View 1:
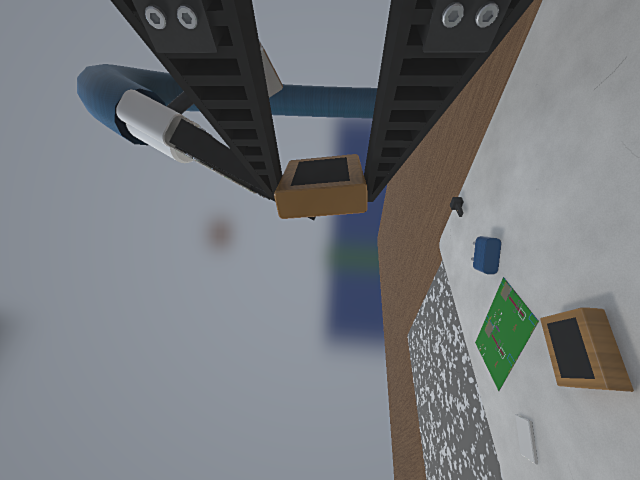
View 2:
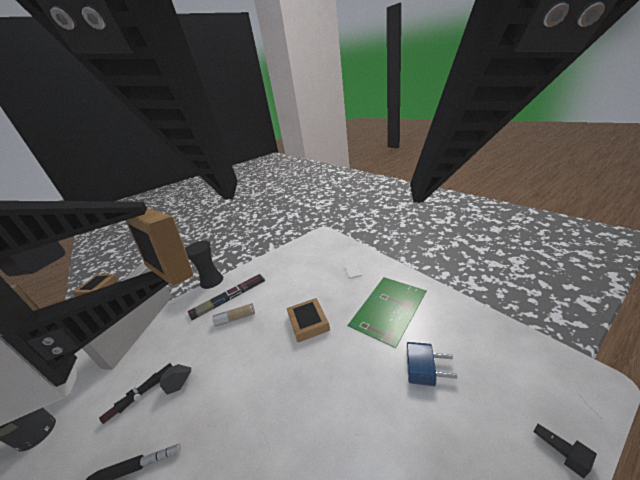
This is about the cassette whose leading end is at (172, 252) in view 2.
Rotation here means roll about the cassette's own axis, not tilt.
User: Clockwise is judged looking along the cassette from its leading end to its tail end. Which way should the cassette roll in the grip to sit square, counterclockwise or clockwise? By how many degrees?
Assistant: 6° counterclockwise

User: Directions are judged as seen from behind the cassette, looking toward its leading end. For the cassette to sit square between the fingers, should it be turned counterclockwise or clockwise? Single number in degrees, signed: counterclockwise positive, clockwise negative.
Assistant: -6

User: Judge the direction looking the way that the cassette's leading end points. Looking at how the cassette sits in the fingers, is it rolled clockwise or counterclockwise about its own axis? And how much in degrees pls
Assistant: 6° counterclockwise
